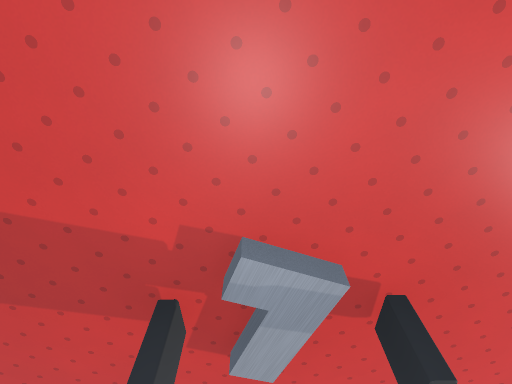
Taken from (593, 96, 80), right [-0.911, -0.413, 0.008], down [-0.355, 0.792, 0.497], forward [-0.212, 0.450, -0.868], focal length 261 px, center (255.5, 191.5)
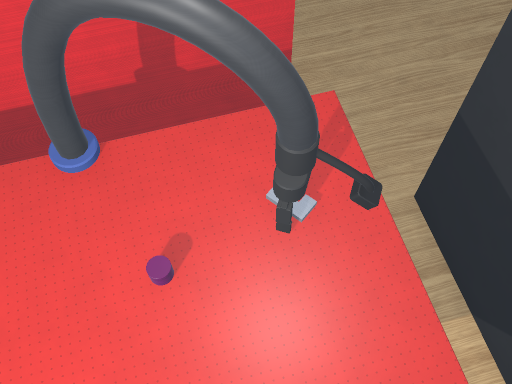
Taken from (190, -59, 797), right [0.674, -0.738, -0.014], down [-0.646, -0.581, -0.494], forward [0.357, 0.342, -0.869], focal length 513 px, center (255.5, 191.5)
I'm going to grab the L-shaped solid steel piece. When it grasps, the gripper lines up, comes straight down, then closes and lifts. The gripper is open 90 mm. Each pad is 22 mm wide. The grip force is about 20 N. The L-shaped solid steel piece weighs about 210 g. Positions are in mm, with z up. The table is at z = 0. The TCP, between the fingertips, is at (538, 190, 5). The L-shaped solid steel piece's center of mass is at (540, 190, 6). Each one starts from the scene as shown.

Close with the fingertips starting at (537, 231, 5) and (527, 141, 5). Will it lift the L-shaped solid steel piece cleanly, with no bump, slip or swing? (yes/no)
no

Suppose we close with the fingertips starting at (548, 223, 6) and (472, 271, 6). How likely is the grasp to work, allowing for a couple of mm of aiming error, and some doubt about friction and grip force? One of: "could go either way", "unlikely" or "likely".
unlikely

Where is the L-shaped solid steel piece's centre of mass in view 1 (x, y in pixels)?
(275, 315)

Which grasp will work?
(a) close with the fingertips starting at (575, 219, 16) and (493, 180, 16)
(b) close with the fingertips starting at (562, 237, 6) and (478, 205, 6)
(b)

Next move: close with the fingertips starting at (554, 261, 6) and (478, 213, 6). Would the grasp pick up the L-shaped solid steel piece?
No

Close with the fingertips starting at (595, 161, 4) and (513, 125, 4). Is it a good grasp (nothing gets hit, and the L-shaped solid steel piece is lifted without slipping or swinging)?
No

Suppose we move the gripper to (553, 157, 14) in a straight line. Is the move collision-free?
Yes

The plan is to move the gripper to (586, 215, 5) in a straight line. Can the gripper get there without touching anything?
No.

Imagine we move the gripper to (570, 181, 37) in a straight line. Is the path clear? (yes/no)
yes

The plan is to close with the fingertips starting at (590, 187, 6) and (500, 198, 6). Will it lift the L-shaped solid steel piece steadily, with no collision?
Yes.

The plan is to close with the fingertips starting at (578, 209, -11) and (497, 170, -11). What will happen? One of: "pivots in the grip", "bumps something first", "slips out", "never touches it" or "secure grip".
bumps something first
